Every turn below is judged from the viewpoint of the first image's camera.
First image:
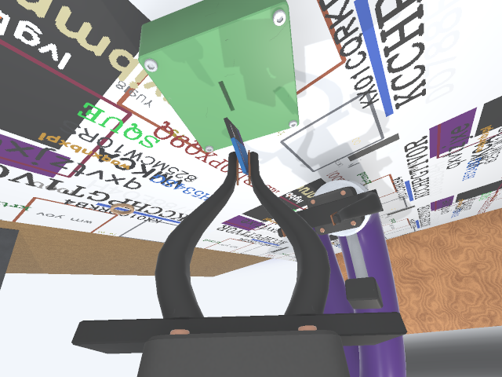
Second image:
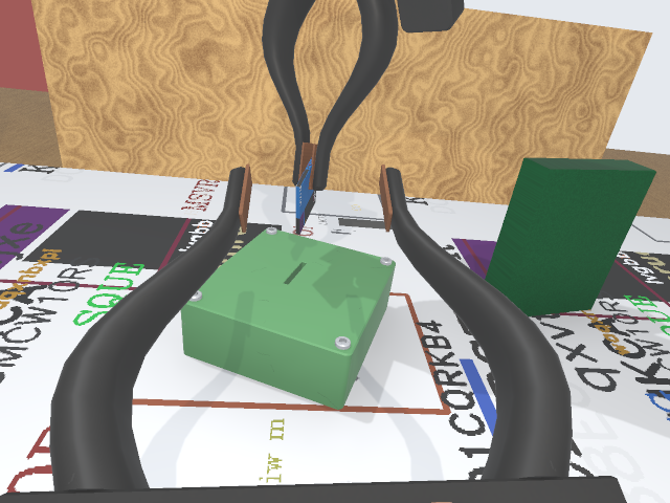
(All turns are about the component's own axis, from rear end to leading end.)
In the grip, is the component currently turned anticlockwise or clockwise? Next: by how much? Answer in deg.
15° anticlockwise

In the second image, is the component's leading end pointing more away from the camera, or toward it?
Away

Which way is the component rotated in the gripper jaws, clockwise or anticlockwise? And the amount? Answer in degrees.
15° anticlockwise

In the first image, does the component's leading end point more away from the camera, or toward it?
Away
